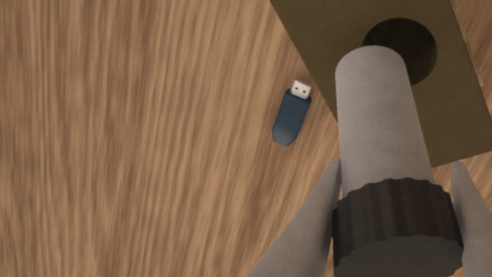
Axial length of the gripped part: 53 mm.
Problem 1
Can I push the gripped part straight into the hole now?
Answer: Not yet. Tilt the gripped part's tail end 10.3 deg left and 14.1 deg towards the camera, pivoting on its tip. Shift the gripped part 8 mm right and 3 mm towards the camera. Then guide it straight in.
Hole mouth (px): [399, 54]
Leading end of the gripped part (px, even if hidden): [370, 71]
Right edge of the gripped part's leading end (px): [401, 70]
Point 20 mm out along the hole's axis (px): [398, 89]
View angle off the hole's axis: 24.8 deg
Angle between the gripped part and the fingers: 17.4 deg
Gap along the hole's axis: 5 mm
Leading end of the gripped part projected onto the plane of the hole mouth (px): [371, 63]
